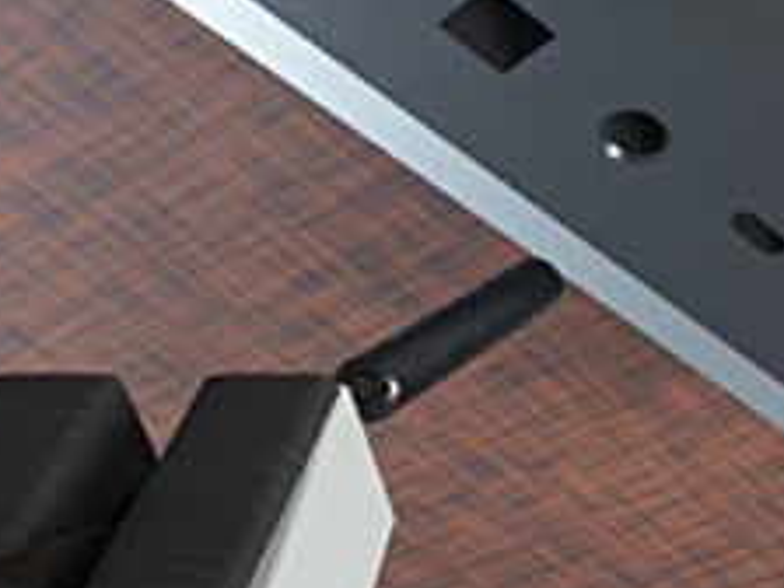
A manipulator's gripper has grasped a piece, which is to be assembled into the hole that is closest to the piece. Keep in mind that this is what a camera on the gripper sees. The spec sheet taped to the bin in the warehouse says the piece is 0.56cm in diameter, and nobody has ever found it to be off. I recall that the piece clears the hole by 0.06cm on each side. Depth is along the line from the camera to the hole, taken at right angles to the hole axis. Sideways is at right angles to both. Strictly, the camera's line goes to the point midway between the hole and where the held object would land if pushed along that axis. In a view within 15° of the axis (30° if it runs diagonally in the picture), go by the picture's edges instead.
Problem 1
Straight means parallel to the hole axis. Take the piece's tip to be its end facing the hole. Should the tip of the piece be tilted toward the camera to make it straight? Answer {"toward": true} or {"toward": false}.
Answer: {"toward": true}
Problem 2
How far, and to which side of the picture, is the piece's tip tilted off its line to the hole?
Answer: 17.5° to the right
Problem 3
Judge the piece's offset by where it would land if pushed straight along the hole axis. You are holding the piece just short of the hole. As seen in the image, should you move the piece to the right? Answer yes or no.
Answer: Yes
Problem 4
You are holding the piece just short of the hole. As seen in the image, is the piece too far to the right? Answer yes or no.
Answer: No
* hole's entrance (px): [634, 137]
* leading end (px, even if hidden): [538, 282]
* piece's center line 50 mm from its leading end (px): [231, 474]
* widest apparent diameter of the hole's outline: 63 px
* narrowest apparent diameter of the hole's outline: 44 px
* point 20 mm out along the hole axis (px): [595, 271]
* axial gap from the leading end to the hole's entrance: 23.2 mm
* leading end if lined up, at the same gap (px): [588, 294]
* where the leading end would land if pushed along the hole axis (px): [589, 125]
